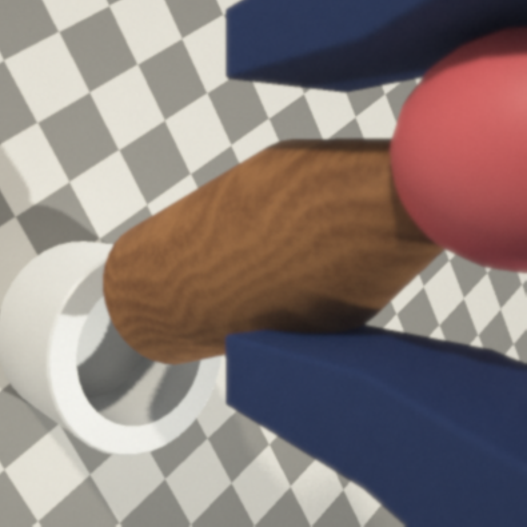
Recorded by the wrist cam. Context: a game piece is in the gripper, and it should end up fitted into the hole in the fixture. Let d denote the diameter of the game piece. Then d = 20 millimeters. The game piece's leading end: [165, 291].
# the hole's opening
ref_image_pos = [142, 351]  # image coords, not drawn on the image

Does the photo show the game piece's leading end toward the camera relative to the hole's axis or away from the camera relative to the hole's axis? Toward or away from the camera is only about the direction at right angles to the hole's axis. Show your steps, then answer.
Leading end at [165, 291], hole at [142, 351]
Gap along the axis ≈ 11.5 mm
Pushed straight in, it lands at [123, 282]
Its miss has a component of 37.0 px toward the camera
Scale that way ≈ 5.44 px/mm
Offset = 37.0 / 5.44 = 6.8 mm
=> toward

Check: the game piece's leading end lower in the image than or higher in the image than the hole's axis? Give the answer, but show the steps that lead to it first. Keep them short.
Leading end at [165, 291], hole at [142, 351]
Gap along the axis ≈ 11.5 mm
Pushed straight in, it lands at [123, 282]
Its miss has a component of 60.6 px up in the image
Scale that way ≈ 6.48 px/mm
Offset = 60.6 / 6.48 = 9.4 mm
=> higher

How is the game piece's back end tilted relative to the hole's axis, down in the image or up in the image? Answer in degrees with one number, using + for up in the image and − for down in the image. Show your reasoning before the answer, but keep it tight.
Leading end at [165, 291]
30 mm back along its center line: [323, 229]
If it were straight, that would be at [336, 327]
The difference has a component of 90.2 px up in the image
At about 10.04 px/mm, that's 90.2 / 10.04 = 9.0 mm
Its back end leans asin(9.0 / 30) = 17° that way, so its leading end points down in the image
=> 17

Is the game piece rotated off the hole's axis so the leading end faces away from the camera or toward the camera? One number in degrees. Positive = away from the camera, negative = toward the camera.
6

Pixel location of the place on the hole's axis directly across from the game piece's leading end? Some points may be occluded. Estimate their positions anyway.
[185, 367]
